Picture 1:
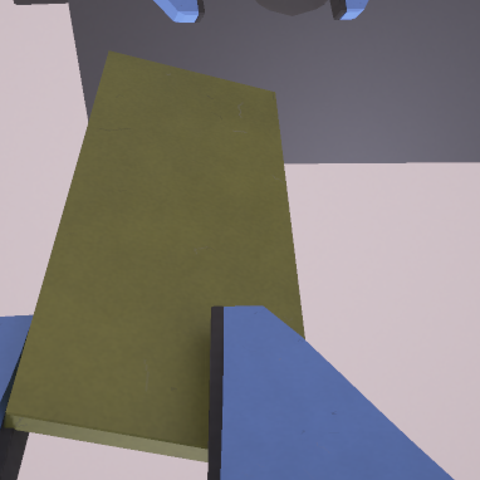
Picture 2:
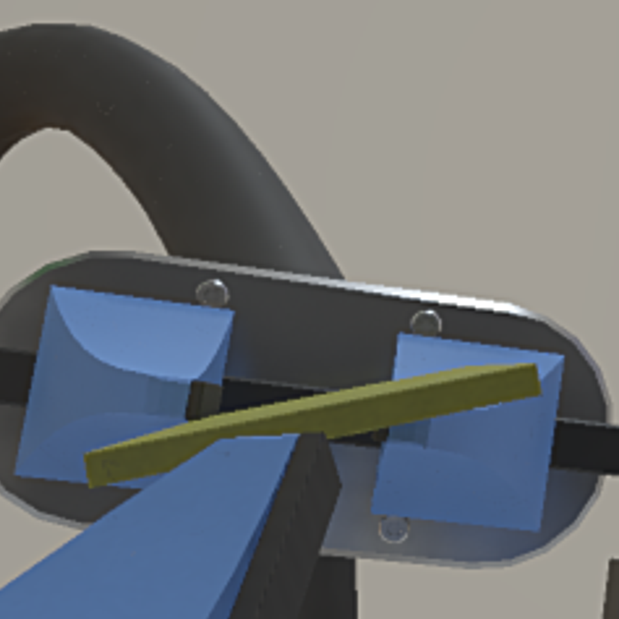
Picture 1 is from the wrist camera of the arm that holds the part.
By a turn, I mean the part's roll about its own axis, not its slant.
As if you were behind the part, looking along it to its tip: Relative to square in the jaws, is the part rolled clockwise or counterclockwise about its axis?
Clockwise
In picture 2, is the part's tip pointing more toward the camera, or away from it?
Toward
